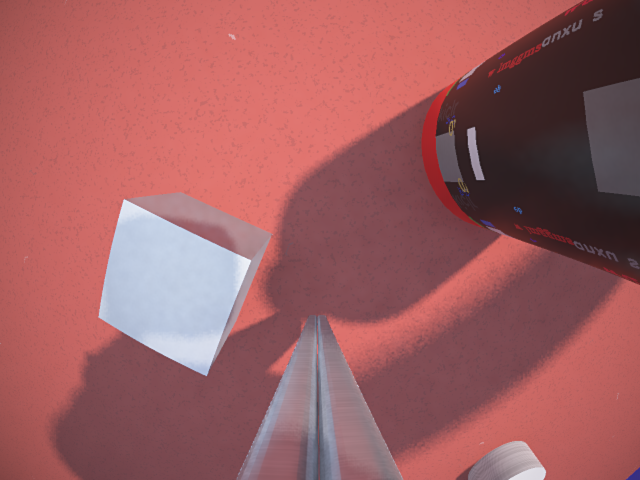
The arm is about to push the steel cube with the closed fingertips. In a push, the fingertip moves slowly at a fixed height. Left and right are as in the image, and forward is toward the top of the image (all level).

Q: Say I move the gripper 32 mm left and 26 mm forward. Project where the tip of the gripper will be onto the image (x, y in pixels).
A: (216, 254)

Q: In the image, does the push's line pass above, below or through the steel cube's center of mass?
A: Above it

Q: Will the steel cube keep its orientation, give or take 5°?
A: No.
